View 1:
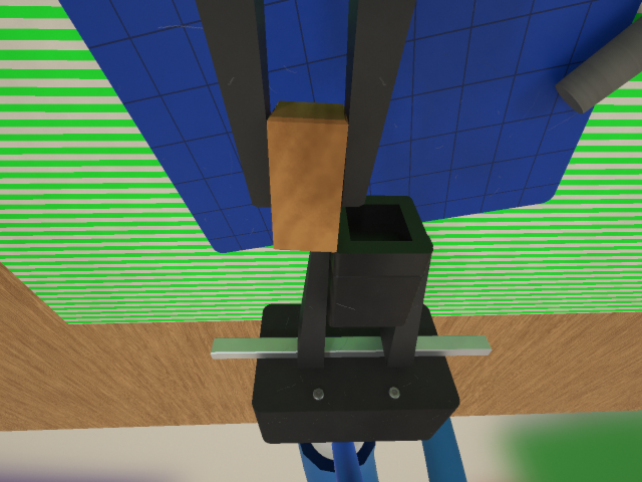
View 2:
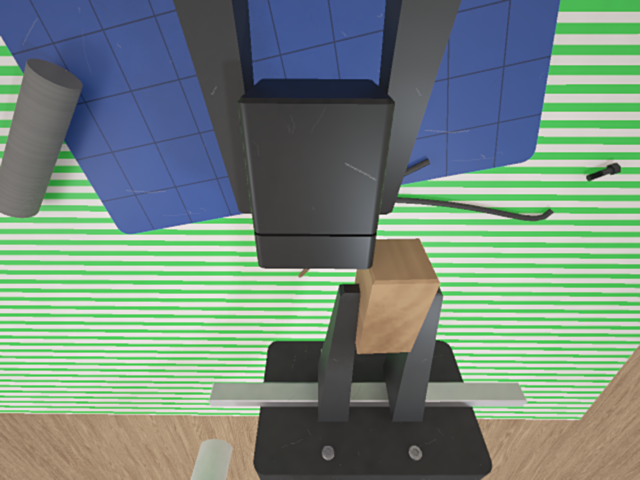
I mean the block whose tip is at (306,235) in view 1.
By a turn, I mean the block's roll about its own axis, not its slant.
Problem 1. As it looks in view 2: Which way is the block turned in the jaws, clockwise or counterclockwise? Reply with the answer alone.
counterclockwise
